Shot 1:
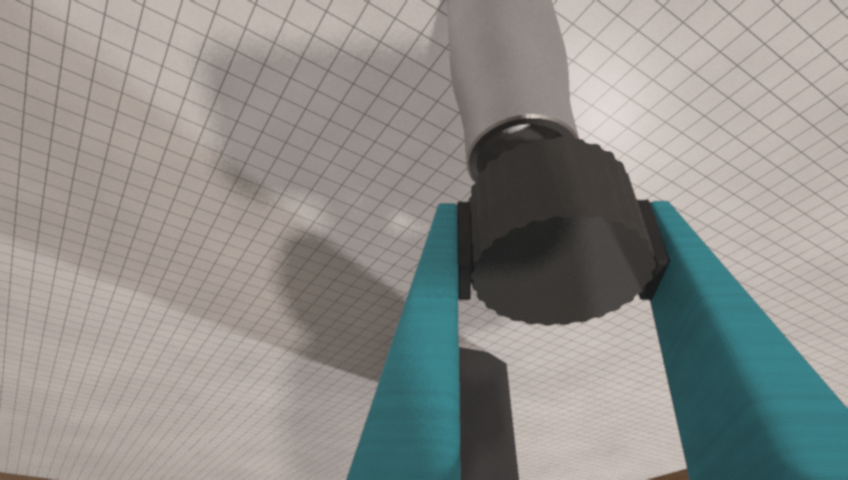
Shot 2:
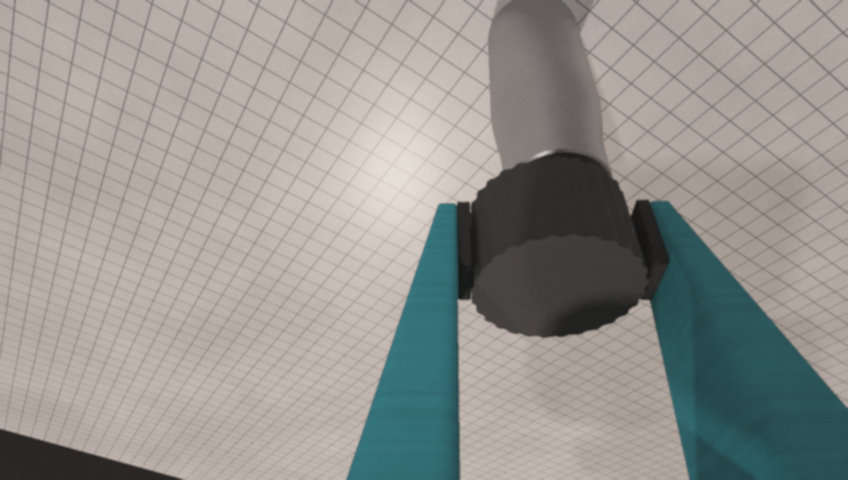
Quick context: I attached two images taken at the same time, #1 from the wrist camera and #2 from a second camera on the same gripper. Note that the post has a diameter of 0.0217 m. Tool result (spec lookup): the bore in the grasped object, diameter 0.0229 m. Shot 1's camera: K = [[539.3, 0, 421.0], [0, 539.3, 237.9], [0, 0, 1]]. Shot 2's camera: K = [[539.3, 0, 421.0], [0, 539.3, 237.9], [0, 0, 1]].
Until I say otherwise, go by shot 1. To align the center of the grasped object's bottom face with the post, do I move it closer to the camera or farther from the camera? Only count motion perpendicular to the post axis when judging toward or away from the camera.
closer
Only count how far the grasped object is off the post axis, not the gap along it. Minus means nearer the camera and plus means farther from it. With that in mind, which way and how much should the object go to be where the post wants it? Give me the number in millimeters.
-2.6 mm
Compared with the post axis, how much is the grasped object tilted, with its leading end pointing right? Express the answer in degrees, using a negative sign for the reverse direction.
1
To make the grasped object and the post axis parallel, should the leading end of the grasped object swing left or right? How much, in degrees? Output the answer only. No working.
left, 1°
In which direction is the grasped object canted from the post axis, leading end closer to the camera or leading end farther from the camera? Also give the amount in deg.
farther, 4°
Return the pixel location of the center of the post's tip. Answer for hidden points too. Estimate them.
[523, 161]
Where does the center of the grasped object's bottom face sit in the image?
[547, 200]
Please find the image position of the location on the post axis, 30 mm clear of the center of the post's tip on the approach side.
[545, 295]
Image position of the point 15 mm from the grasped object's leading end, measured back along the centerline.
[558, 264]
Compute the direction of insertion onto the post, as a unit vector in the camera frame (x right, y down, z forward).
[0.00, -0.79, 0.62]
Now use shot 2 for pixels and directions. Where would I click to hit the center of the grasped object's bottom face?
[545, 216]
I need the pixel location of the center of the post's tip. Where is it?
[558, 194]
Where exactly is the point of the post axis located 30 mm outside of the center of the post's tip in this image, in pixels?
[578, 314]
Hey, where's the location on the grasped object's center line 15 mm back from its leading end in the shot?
[555, 279]
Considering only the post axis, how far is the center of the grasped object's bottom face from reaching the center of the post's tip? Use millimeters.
8.6 mm
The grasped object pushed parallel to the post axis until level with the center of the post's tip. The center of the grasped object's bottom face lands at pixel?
[541, 187]
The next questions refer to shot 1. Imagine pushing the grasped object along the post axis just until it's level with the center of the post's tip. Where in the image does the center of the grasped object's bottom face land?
[541, 167]
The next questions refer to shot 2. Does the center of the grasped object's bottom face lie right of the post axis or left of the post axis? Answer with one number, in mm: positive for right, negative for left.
-3.1
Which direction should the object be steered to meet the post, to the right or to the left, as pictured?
It should be steered to the right.
